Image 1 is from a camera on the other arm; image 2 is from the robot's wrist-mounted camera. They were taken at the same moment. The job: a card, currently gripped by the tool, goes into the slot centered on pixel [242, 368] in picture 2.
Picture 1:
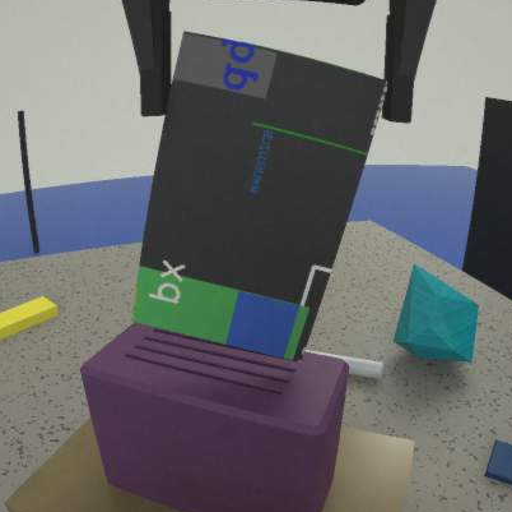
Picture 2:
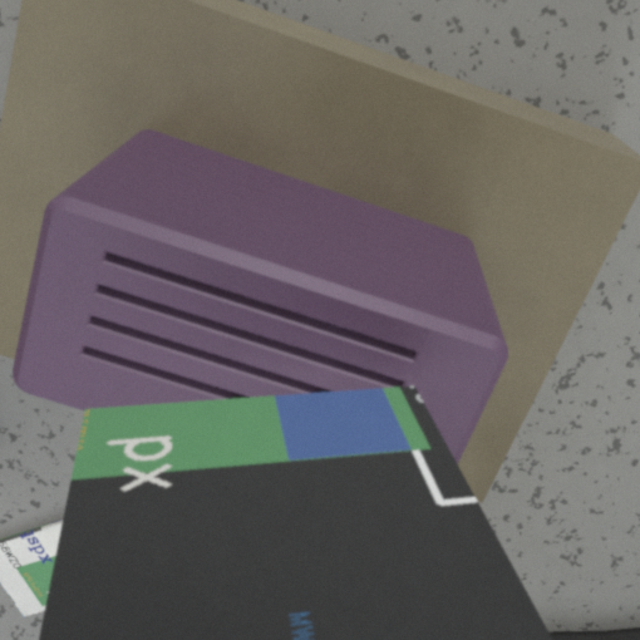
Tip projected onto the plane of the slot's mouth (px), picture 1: [216, 364]
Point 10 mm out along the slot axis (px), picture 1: [205, 335]
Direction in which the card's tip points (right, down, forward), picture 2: [-0.19, -0.37, 0.91]
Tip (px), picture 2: [255, 398]
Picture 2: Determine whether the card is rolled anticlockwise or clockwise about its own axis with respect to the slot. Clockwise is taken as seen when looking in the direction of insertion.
Anticlockwise
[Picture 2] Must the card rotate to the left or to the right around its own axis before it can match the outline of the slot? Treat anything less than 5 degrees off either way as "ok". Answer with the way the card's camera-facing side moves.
Right
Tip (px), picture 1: [216, 341]
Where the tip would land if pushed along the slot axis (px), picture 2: [262, 373]
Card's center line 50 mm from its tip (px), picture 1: [253, 183]
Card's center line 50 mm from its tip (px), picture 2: [296, 632]
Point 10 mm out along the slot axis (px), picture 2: [233, 398]
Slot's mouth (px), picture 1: [206, 362]
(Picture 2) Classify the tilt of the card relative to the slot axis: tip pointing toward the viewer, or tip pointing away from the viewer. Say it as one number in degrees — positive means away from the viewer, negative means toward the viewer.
3.9
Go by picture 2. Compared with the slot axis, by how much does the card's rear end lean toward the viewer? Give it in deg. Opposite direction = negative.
3.9
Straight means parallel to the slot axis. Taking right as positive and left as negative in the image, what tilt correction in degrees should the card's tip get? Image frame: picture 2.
12.3°
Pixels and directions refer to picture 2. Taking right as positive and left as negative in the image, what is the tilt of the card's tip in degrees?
-12.3°
